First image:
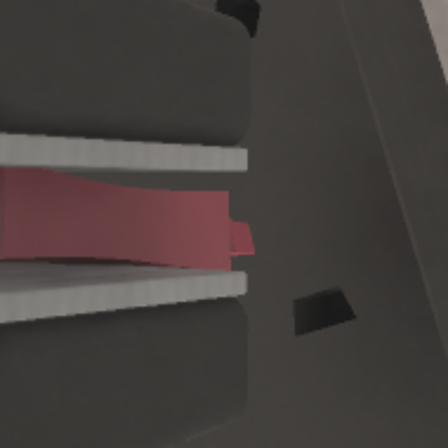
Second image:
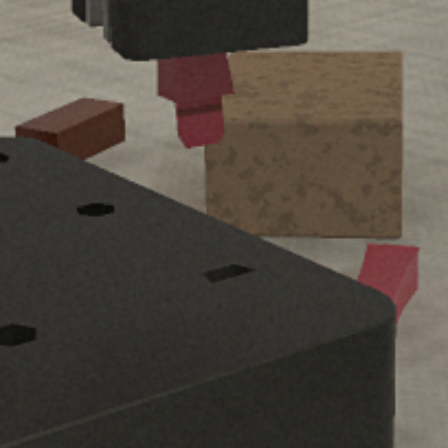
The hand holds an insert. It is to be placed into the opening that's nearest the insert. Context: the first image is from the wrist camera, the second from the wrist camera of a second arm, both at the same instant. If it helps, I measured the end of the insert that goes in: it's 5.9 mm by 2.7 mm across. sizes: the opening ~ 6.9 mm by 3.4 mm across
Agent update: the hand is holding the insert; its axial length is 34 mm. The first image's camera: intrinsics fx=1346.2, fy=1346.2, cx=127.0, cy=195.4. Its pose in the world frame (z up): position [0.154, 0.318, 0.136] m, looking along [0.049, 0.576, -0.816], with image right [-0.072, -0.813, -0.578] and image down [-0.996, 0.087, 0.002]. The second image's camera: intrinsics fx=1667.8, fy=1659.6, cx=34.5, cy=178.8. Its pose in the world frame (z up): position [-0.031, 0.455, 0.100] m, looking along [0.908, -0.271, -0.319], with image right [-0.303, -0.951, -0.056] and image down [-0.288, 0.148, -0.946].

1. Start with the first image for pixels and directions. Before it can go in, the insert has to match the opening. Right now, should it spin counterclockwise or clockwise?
counterclockwise
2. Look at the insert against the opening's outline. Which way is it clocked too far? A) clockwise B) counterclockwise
A
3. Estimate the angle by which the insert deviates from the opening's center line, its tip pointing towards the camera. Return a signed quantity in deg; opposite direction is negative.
1
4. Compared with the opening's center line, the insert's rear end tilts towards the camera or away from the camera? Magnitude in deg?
away, 1°
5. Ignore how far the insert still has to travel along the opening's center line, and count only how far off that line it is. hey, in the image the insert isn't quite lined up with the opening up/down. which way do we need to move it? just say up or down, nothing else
down
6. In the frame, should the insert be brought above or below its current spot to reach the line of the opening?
Below
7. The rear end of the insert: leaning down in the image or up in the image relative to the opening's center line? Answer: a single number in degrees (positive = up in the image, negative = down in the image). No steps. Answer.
5
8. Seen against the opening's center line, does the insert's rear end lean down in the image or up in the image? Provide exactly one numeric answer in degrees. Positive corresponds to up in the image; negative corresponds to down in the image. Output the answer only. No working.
5
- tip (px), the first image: (232, 241)
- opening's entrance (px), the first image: (320, 310)
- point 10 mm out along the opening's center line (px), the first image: (269, 318)
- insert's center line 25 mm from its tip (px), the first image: (44, 220)
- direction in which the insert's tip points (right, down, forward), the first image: [0.60, 0.09, 0.79]
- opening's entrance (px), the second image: (226, 272)
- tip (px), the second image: (199, 144)
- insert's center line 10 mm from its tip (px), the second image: (192, 66)
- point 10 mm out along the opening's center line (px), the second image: (224, 197)
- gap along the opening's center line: 15.0 mm
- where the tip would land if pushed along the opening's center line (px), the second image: (202, 254)
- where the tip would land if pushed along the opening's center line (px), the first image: (313, 236)
